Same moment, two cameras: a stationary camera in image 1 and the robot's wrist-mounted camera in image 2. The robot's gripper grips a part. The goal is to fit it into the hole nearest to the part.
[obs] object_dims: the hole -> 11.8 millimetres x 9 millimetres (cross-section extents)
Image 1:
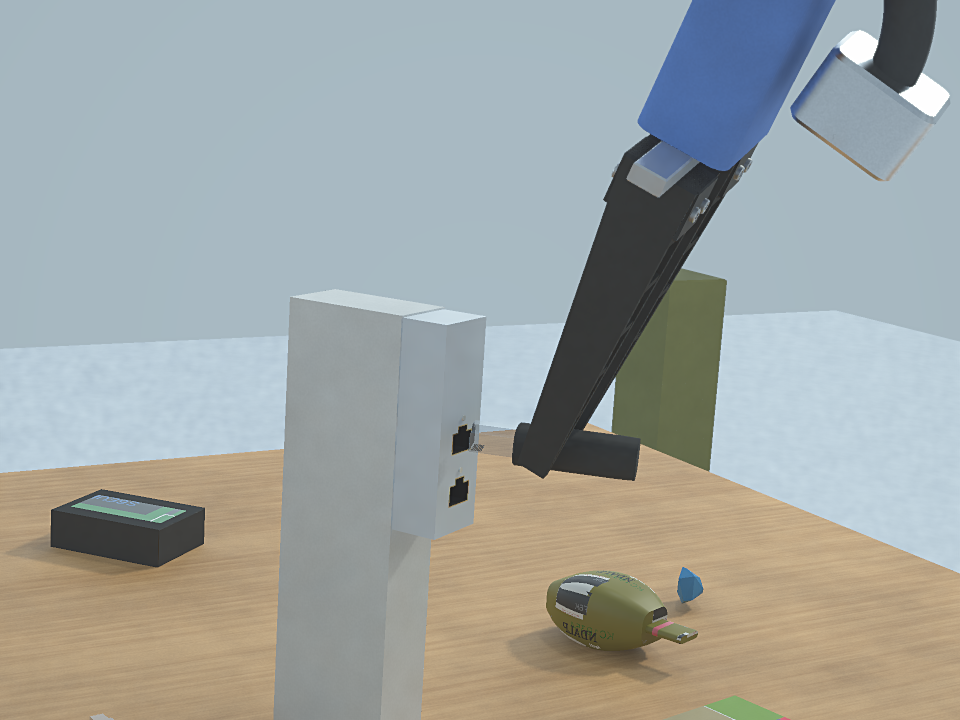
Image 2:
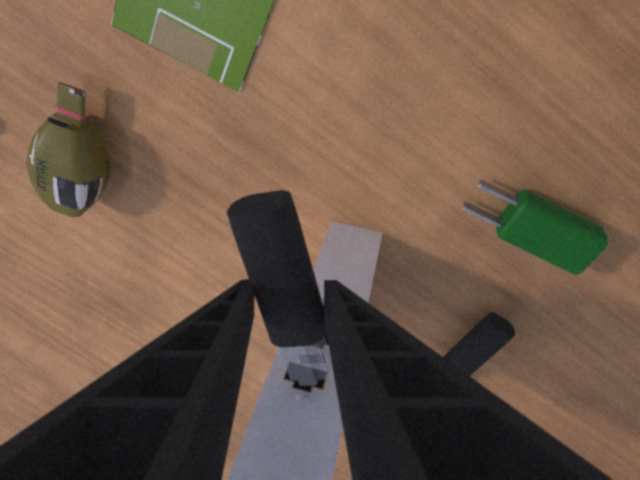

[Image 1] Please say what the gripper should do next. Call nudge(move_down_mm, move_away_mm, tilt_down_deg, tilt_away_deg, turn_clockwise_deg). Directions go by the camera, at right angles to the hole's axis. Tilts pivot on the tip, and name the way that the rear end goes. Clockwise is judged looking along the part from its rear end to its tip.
nudge(2.2, 2.6, 4, -22, 2)
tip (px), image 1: (472, 437)
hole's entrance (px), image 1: (461, 441)
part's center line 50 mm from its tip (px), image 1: (619, 457)
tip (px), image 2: (311, 372)
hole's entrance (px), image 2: (305, 375)
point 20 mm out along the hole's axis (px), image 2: (314, 327)
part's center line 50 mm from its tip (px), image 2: (265, 224)
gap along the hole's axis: 5 mm
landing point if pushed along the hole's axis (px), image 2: (309, 383)
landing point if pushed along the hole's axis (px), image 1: (459, 434)
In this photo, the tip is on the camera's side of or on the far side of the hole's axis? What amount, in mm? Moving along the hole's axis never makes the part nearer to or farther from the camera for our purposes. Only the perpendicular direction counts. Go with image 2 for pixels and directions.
camera's side, 3 mm
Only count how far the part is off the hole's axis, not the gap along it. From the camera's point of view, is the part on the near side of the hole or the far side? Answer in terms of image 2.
The near side.
